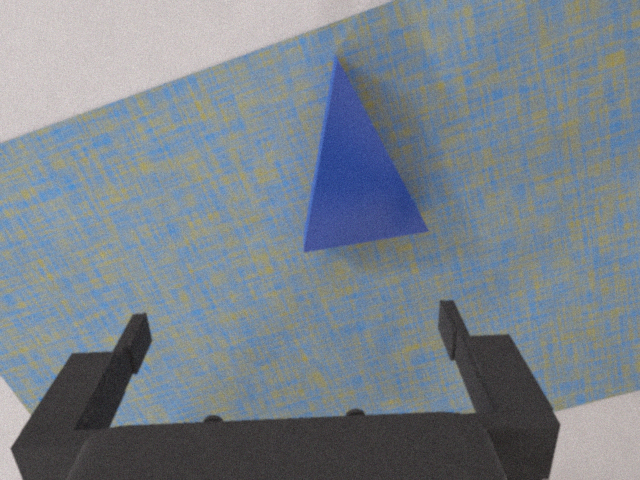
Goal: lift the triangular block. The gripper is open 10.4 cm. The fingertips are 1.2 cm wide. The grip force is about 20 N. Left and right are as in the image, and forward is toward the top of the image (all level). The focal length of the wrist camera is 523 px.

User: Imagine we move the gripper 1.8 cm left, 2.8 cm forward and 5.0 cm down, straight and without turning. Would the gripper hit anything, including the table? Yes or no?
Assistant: Yes

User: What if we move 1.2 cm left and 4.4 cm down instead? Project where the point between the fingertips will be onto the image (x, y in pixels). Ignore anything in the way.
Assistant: (269, 262)

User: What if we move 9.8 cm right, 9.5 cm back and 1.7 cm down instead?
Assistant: (508, 466)
